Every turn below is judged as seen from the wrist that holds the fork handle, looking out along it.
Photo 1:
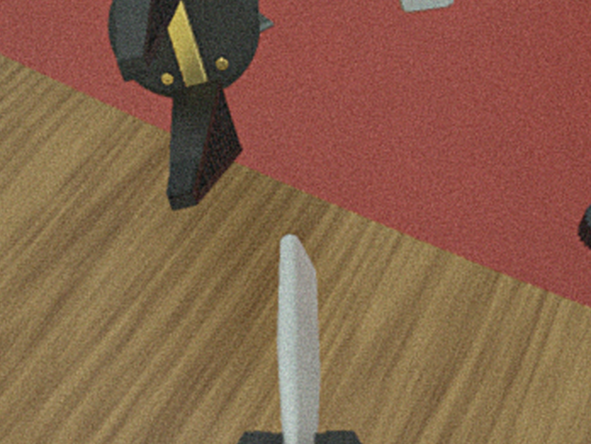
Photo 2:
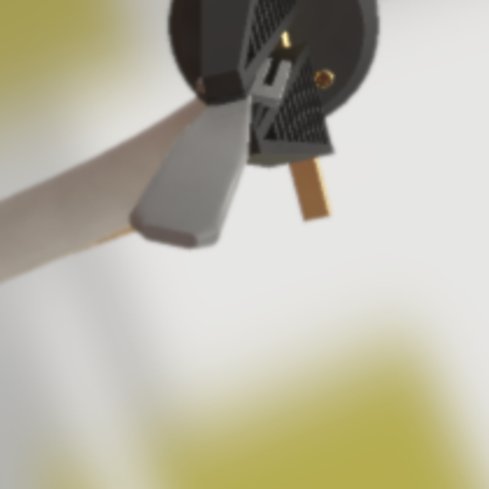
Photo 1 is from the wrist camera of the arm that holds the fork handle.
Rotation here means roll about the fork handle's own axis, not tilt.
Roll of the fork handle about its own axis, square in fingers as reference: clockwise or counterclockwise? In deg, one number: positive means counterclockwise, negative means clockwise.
25
